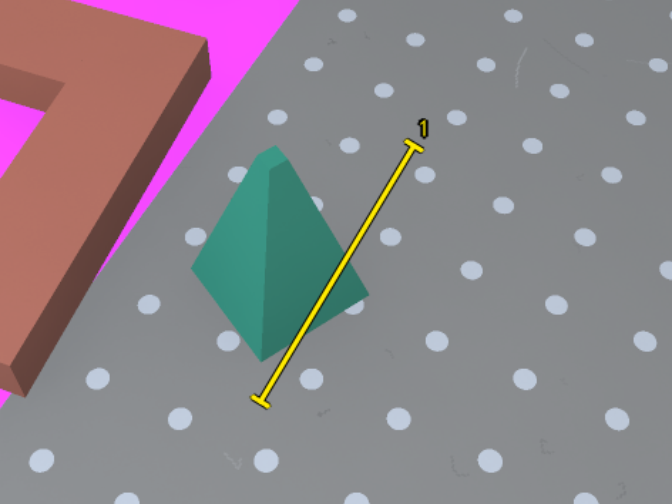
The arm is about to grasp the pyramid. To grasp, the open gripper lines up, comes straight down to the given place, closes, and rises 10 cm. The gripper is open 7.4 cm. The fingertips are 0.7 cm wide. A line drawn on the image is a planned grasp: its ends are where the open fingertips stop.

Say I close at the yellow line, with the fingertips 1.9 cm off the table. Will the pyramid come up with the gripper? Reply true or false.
false
